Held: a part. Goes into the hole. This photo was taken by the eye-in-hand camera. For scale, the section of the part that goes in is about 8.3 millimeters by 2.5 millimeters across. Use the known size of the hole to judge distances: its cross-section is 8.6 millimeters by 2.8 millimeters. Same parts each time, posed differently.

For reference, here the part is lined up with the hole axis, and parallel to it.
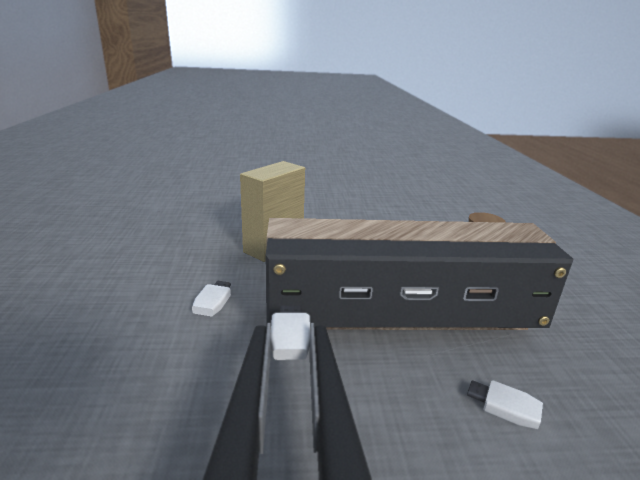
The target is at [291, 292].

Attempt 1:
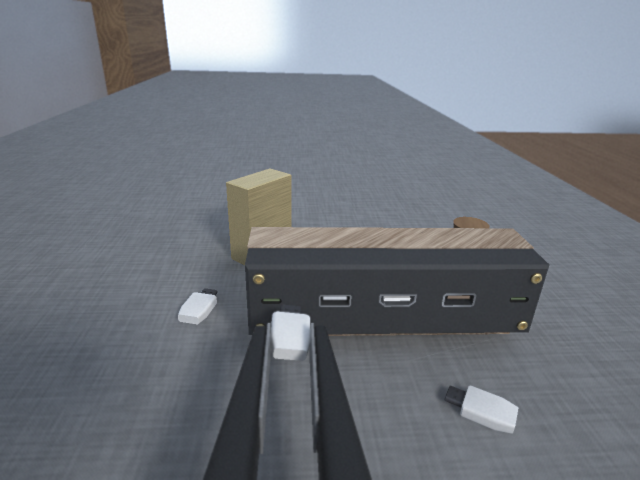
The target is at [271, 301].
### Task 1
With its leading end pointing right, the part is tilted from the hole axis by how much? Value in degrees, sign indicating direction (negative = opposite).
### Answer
0
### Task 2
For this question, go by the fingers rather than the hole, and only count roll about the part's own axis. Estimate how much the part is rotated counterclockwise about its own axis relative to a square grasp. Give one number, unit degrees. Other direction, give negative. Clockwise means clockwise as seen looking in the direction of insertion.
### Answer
-7
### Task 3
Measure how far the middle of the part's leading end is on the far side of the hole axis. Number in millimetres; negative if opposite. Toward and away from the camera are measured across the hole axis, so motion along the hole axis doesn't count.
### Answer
-6
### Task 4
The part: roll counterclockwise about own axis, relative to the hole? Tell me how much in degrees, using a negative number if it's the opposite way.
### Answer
-7
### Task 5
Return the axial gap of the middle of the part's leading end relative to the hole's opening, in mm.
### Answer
12 mm

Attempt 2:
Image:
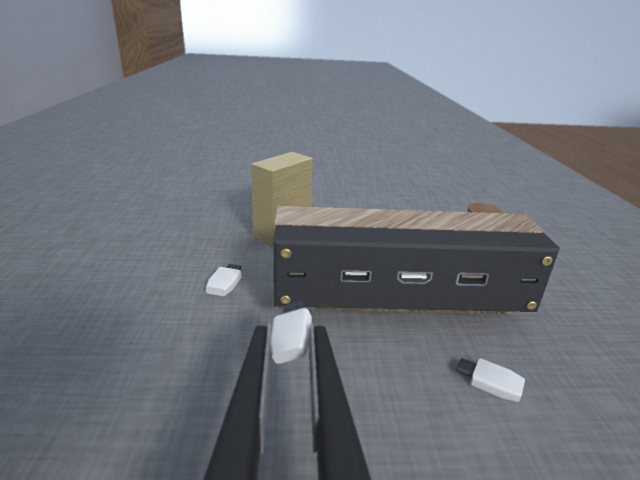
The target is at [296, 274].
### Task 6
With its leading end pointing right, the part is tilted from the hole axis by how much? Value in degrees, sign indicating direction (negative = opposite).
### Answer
2
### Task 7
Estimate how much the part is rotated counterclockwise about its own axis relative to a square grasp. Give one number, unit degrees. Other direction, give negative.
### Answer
24
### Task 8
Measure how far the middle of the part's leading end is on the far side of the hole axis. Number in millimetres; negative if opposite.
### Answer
-4
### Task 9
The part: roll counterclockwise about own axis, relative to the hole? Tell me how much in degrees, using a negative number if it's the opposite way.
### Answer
24
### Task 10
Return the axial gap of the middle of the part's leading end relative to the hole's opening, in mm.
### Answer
27 mm

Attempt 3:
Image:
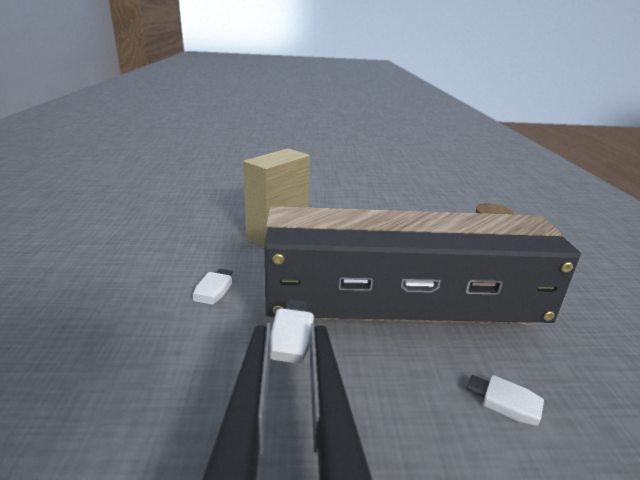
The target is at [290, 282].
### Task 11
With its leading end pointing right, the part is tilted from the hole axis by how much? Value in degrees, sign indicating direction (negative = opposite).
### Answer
6
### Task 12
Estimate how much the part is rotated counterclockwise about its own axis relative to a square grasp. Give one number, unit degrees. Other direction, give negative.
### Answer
-2
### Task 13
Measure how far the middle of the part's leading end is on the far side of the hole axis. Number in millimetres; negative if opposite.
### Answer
1
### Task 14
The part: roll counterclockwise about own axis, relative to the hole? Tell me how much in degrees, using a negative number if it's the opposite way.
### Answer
-3
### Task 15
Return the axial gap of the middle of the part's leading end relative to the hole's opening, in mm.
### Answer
11 mm

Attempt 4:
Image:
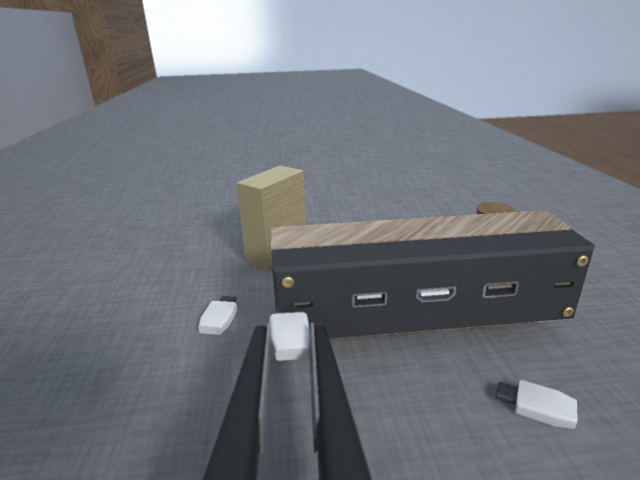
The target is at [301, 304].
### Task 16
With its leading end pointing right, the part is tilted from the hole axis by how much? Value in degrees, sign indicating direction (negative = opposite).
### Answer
-3
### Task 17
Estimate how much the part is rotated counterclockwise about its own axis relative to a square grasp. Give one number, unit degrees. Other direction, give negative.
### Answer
0
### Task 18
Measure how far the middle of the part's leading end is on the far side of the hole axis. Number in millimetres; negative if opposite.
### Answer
1
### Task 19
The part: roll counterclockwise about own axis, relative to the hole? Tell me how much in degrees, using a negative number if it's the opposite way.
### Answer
-4
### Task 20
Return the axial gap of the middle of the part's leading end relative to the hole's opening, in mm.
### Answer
0 mm

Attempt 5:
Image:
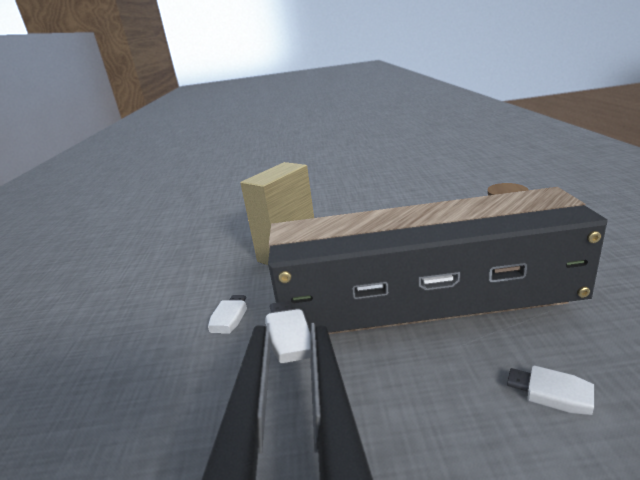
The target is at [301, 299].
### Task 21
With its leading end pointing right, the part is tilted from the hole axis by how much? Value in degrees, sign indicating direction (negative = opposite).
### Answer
-13
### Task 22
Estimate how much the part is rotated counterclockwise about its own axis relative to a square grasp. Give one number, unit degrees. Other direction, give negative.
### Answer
-1
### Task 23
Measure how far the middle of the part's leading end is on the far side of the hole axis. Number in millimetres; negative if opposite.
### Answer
2
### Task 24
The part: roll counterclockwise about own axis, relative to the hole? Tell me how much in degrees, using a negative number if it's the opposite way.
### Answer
-9
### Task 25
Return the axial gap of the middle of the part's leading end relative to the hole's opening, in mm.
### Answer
1 mm

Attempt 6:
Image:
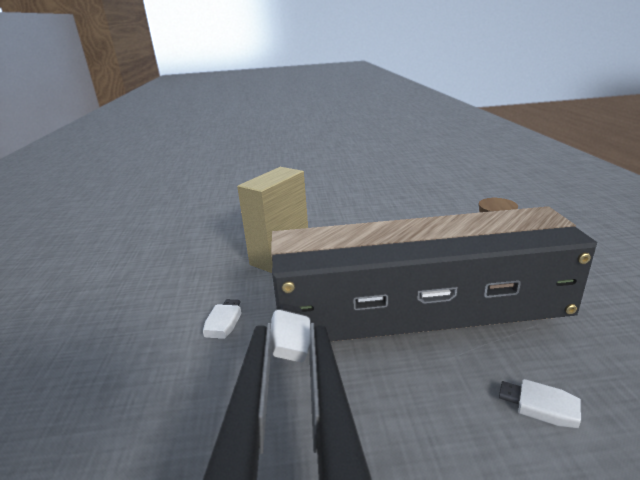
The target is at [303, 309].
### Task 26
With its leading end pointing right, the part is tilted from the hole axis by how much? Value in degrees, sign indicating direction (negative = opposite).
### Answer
2
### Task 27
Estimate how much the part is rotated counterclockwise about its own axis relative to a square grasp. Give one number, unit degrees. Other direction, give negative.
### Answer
-16
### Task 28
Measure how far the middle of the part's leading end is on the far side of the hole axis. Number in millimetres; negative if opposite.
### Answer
-1
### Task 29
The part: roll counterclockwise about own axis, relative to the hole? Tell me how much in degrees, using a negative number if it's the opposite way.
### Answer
-22
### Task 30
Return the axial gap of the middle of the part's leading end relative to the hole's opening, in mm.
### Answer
0 mm

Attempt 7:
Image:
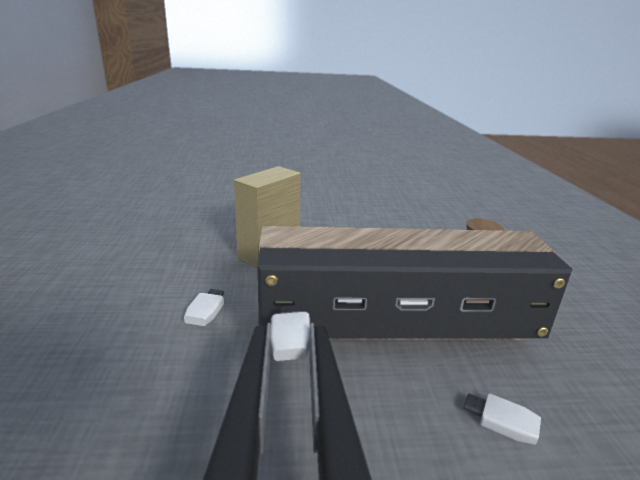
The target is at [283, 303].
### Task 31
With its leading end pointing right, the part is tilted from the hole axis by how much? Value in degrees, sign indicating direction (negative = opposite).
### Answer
0
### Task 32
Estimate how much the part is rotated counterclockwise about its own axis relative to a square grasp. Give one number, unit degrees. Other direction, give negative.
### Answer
6
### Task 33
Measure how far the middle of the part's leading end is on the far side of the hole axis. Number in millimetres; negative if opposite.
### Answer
-2
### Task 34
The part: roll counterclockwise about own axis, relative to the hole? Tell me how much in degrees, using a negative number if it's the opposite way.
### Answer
6
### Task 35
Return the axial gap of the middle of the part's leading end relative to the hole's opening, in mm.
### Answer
5 mm
